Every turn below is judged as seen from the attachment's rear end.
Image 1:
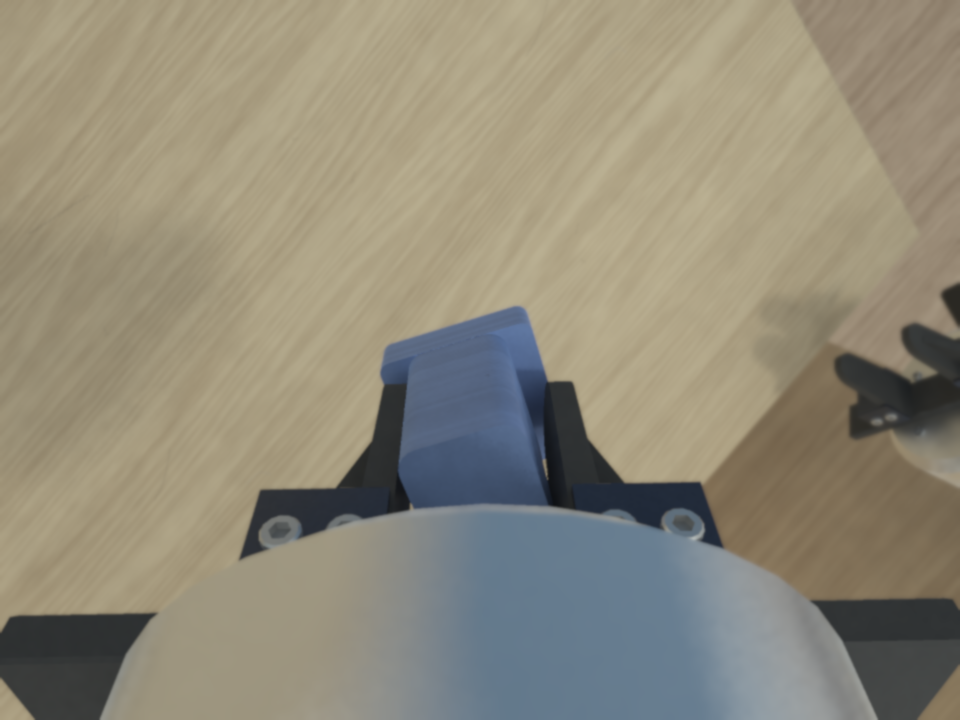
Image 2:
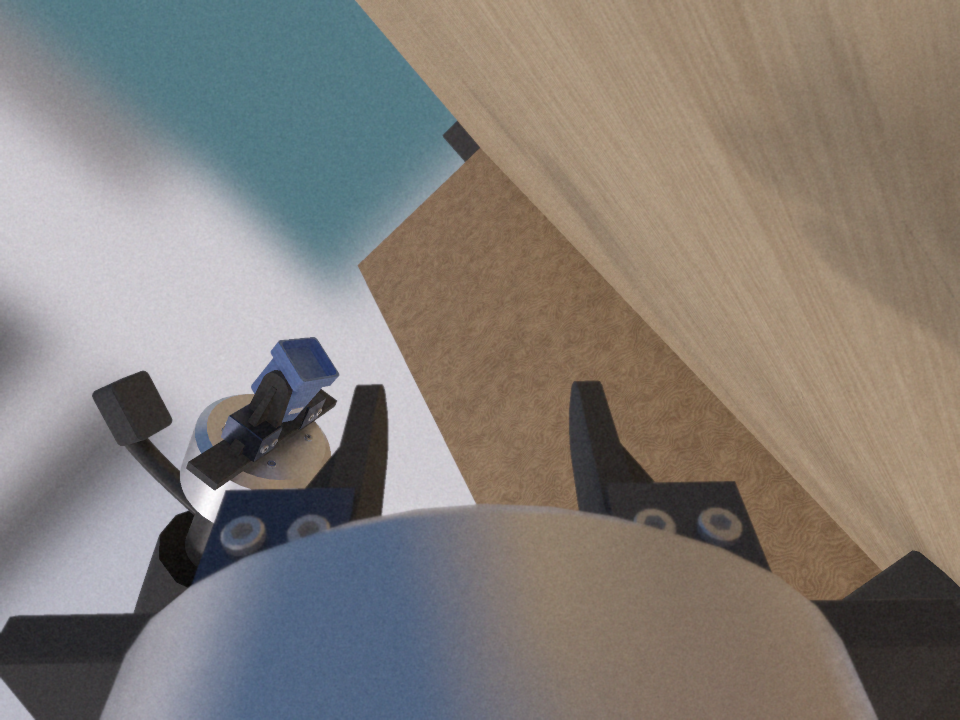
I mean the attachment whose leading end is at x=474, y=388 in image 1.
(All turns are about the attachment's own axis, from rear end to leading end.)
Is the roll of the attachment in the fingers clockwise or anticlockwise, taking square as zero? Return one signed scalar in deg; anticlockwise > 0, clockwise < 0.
16.5
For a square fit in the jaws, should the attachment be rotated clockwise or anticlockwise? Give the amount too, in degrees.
Clockwise, 16.5 deg
